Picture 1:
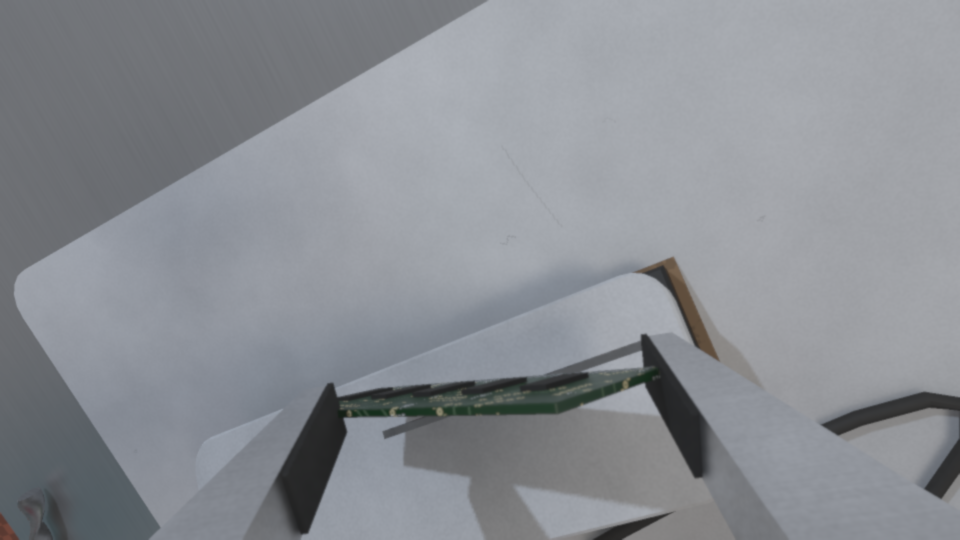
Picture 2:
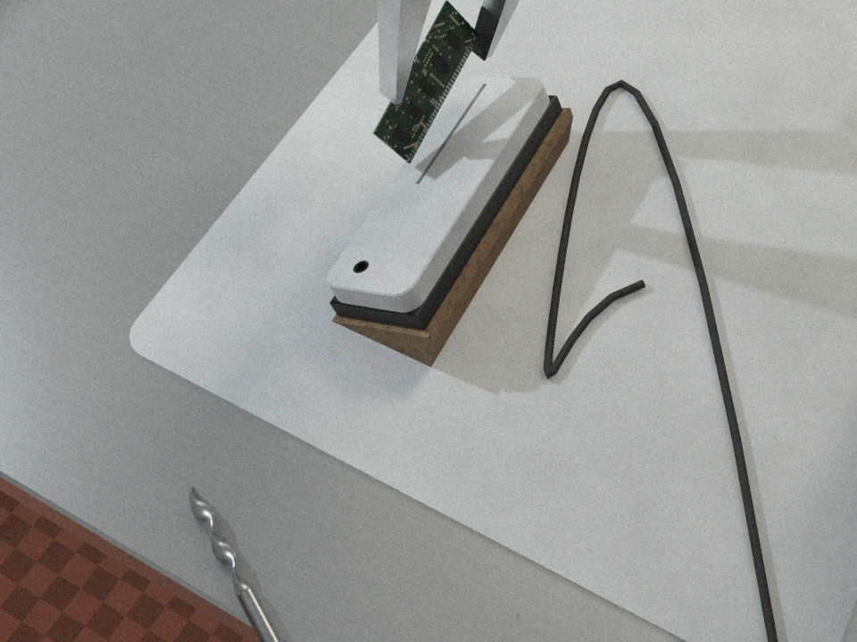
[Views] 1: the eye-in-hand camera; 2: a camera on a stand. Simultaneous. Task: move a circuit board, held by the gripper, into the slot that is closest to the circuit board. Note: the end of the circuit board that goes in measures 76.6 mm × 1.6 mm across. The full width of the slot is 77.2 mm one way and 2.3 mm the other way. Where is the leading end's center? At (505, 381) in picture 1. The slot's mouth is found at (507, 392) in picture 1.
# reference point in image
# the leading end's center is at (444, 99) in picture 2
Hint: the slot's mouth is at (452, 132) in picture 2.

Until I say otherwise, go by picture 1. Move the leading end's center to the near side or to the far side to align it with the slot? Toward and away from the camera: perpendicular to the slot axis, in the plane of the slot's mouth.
far side
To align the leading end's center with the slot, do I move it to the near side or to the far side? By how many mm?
far side, 6.7 mm
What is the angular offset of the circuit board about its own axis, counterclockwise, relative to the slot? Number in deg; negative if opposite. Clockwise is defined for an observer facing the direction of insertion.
-13
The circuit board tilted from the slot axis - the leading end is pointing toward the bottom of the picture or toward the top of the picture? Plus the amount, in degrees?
up, 3 degrees
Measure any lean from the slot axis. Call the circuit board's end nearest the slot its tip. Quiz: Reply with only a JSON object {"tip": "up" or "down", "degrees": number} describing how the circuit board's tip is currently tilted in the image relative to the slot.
{"tip": "up", "degrees": 3}
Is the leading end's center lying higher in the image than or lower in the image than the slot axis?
higher
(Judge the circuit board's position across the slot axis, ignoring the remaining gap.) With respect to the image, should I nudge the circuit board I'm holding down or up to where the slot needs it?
down
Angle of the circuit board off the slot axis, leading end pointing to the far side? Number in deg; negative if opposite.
-21
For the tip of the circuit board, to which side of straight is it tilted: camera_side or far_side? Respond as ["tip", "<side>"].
["tip", "camera_side"]
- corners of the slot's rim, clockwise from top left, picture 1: (385, 430), (649, 337), (653, 346), (387, 438)
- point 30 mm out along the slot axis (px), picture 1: (454, 403)
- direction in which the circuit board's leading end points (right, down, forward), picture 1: [0.68, -0.02, 0.73]
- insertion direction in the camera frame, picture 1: [0.40, 0.12, 0.91]
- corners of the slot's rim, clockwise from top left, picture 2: (482, 85), (486, 85), (420, 182), (416, 182)
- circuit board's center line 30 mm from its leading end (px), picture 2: (414, 70)
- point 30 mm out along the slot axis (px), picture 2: (430, 87)
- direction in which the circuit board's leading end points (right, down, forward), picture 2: [0.51, 0.35, 0.79]
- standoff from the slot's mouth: 16.5 mm
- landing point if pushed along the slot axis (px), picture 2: (455, 123)
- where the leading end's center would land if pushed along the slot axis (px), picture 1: (530, 377)
